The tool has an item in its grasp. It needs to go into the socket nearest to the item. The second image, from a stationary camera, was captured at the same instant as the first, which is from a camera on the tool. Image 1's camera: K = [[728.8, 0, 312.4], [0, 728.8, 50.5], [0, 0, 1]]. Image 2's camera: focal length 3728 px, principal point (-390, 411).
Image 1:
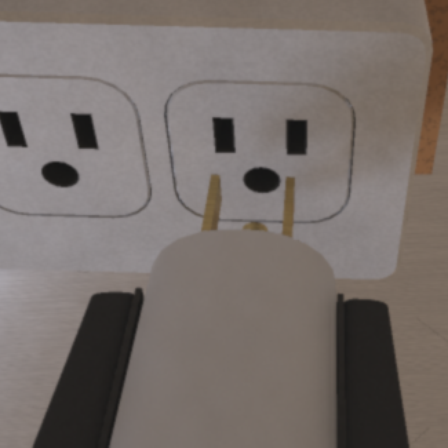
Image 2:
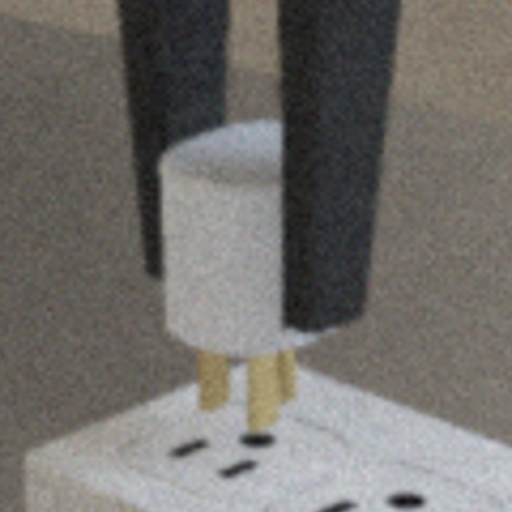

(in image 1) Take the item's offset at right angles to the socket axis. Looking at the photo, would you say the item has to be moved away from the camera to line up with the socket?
No
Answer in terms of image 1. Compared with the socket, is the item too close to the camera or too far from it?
Too far
